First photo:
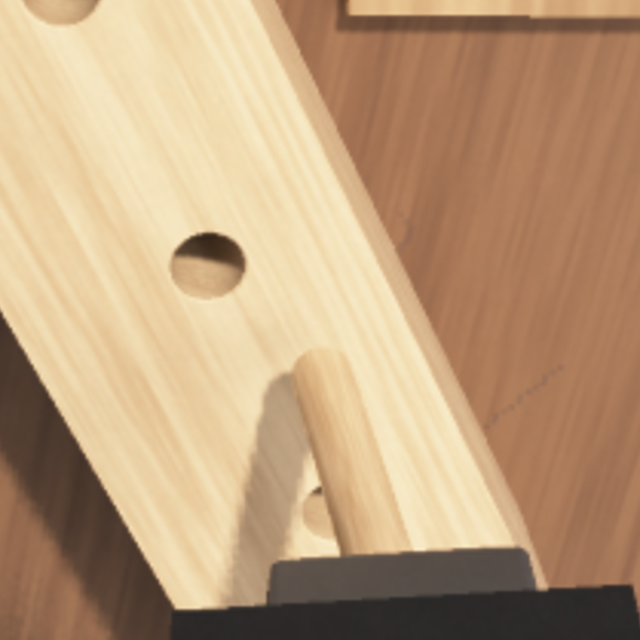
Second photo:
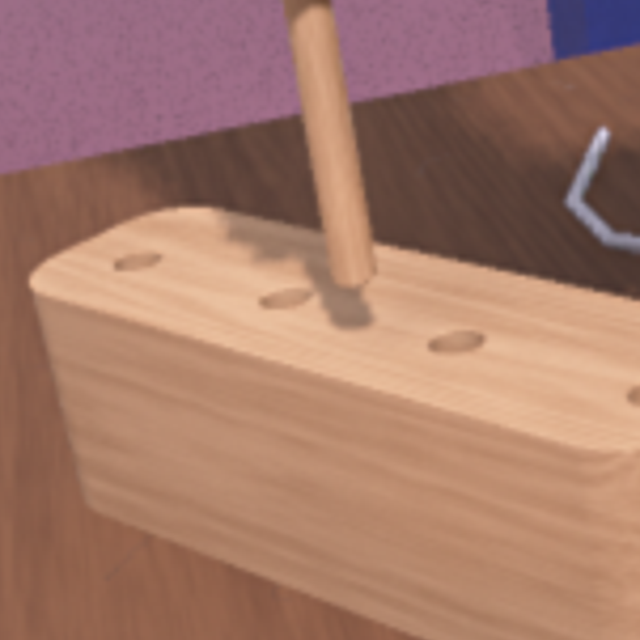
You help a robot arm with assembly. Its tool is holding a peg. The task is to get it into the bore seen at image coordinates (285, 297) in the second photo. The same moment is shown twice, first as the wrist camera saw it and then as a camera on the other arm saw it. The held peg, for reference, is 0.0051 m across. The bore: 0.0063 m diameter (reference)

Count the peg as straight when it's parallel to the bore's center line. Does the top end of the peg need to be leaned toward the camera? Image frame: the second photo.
No

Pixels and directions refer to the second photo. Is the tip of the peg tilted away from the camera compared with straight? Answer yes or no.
yes

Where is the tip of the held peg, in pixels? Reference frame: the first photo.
(321, 372)

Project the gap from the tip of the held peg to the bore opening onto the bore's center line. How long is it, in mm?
8 mm

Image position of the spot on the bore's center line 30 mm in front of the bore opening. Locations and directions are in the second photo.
(240, 60)

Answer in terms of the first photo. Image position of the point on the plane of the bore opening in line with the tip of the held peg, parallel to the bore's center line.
(308, 322)

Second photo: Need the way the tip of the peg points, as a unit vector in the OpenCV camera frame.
[0.13, 0.87, 0.47]

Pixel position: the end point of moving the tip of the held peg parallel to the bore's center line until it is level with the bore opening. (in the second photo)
(366, 346)

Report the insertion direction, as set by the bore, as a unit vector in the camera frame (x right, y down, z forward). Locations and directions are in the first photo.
[-0.11, -0.41, 0.90]

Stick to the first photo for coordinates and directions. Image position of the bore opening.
(337, 512)

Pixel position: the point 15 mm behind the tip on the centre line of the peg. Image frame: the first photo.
(349, 464)

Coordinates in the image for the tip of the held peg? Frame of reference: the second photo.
(355, 278)

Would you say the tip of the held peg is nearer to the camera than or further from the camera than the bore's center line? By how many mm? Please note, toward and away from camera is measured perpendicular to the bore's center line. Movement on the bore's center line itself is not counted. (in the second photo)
18 mm nearer

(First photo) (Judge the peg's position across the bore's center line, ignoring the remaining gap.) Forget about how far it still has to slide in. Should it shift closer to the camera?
No

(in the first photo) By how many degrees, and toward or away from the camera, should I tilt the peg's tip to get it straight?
2 degrees, toward the camera.
